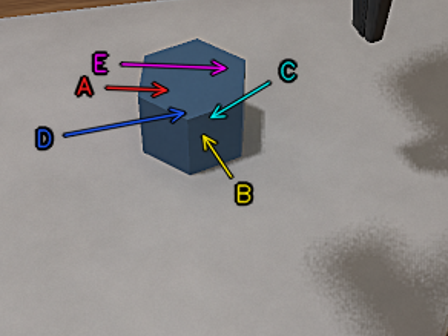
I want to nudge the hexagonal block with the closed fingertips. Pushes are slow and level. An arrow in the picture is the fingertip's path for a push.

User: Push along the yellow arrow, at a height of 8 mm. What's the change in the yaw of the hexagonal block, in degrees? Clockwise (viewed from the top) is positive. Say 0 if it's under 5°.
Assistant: 0
